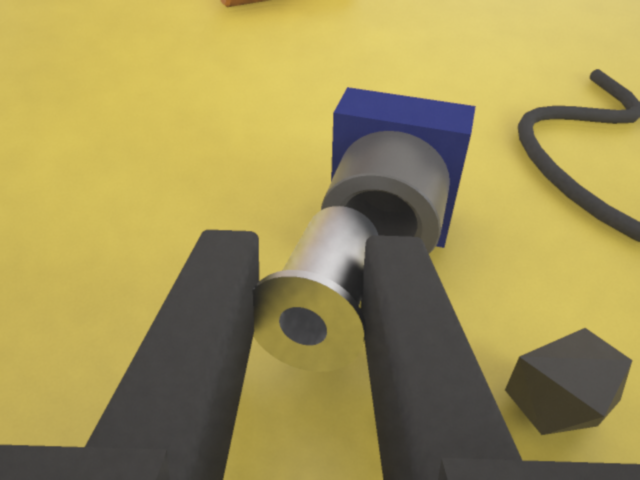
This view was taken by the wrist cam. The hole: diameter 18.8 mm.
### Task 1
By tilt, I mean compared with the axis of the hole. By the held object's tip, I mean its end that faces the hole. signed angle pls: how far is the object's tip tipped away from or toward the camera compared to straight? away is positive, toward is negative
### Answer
+9°

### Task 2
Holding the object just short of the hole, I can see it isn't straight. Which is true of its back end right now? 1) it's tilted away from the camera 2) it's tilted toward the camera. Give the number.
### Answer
2

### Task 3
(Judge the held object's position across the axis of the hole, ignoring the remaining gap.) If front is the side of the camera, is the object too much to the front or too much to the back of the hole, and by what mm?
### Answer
Too much to the back, 2.0 mm.

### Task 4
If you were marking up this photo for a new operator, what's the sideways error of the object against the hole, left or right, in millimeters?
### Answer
Left, 7.1 mm
